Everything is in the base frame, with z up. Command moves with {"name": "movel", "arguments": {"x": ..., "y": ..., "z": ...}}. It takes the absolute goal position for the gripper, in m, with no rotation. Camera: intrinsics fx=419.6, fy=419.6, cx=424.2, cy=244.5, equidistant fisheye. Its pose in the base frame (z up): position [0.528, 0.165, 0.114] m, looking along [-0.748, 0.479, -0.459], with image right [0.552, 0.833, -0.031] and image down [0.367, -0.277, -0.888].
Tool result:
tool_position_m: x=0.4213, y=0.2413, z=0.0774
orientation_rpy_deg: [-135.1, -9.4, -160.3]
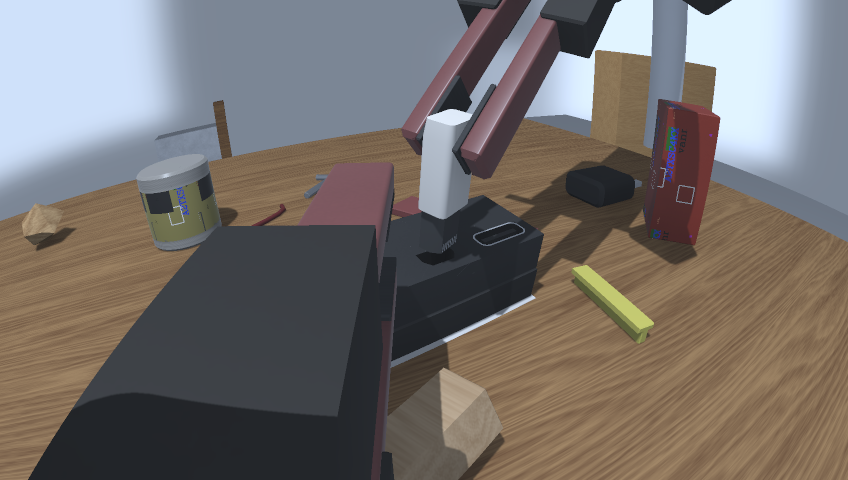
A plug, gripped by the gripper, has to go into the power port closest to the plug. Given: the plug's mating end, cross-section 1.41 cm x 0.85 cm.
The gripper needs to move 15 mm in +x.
{"name": "movel", "arguments": {"x": 0.4363, "y": 0.2413, "z": 0.0774}}
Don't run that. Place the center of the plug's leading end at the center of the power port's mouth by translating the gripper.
{"name": "movel", "arguments": {"x": 0.4210, "y": 0.2405, "z": 0.0725}}
